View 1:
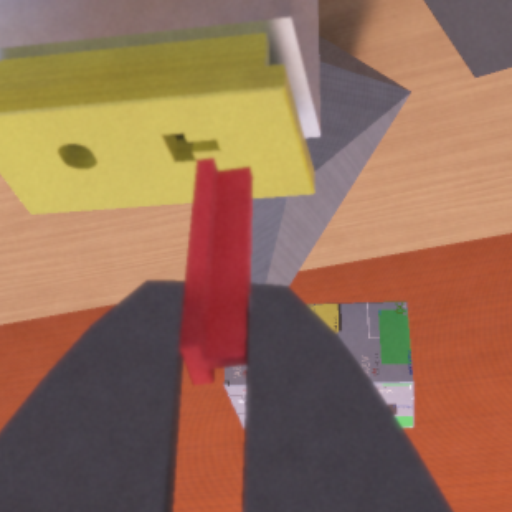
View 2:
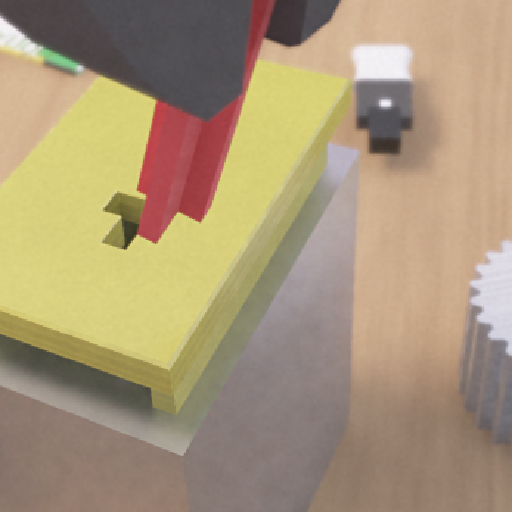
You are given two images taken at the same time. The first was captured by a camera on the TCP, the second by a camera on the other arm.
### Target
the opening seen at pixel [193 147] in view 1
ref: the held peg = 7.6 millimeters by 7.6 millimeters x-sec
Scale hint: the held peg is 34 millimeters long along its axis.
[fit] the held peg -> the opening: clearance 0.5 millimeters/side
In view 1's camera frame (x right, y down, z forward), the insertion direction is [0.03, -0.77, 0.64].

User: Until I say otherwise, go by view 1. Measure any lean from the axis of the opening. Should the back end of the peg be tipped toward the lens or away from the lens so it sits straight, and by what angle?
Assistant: Away from the lens, 17°
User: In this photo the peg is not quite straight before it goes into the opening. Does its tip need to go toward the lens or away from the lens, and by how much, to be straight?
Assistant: Toward the lens, 17°
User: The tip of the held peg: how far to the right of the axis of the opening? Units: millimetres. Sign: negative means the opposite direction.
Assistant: 5.6
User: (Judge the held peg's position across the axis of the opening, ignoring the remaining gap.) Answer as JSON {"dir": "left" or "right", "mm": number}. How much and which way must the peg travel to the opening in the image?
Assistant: {"dir": "left", "mm": 5.6}
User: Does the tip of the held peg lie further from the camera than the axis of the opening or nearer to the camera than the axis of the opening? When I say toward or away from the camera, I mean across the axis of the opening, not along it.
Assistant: Nearer
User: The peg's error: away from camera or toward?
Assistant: Toward the camera.
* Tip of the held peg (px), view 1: (227, 173)
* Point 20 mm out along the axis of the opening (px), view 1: (184, 256)
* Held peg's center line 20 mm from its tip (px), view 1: (221, 274)
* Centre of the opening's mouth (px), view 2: (131, 222)
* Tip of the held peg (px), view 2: (163, 215)
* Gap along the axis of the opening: 11.7 mm
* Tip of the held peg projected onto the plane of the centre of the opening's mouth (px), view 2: (171, 293)
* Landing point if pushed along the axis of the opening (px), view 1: (230, 110)
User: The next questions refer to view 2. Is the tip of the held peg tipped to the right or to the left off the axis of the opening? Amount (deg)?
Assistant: Left, 12°
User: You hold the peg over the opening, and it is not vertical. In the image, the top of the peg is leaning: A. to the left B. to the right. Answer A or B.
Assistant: B
